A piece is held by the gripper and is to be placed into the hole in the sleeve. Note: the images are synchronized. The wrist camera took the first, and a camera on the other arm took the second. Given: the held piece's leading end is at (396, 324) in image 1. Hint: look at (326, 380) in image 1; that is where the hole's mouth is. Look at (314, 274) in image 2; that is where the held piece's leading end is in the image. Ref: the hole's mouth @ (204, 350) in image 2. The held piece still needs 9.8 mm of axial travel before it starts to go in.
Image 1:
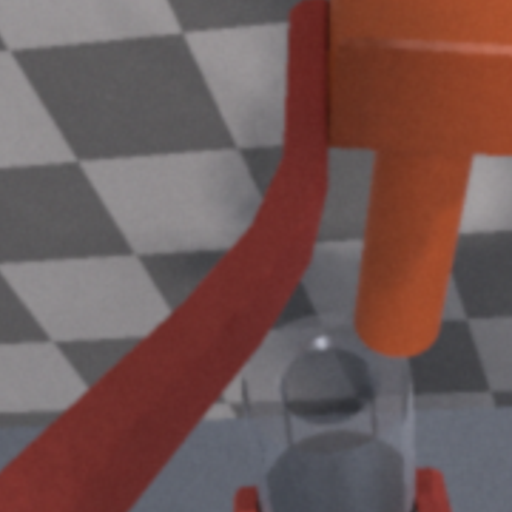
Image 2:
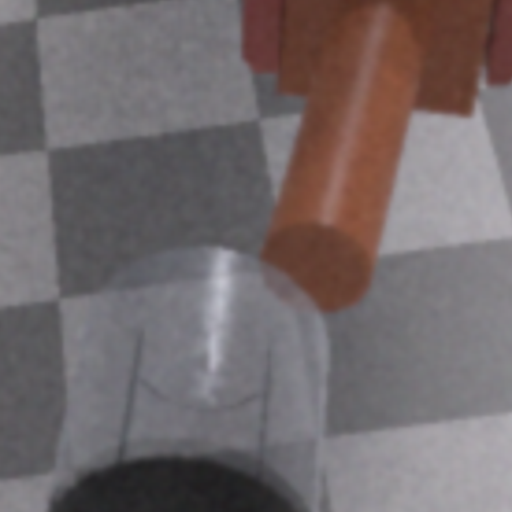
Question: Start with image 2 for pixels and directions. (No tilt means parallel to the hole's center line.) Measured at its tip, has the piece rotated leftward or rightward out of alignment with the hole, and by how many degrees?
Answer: Leftward, 7°

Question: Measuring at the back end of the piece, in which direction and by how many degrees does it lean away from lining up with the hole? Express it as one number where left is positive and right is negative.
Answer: -7°

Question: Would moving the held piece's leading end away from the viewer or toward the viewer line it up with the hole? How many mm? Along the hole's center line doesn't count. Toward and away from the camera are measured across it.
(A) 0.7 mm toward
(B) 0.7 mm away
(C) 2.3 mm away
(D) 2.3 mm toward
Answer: B

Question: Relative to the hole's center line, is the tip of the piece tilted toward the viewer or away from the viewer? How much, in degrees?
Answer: away, 4 deg

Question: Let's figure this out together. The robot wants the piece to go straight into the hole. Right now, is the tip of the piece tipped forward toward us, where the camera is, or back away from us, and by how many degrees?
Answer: Back away from us, 4 degrees.

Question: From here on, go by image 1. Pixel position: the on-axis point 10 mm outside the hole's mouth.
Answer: (320, 321)

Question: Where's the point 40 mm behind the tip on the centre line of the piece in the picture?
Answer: (441, 44)

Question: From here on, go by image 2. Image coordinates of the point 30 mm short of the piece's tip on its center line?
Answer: (372, 58)

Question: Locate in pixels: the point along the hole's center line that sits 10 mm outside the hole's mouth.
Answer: (214, 271)

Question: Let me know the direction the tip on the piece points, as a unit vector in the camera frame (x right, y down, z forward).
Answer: [-0.24, 0.77, -0.59]

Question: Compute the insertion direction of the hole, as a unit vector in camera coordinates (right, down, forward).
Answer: [-0.12, 0.75, -0.66]

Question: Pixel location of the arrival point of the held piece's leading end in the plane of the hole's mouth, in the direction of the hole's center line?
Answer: (308, 352)

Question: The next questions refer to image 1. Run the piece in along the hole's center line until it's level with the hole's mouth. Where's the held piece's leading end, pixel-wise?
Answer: (398, 381)

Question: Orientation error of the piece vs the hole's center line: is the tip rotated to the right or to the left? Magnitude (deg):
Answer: left, 7 deg

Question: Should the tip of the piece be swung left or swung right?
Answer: It should be swung right.
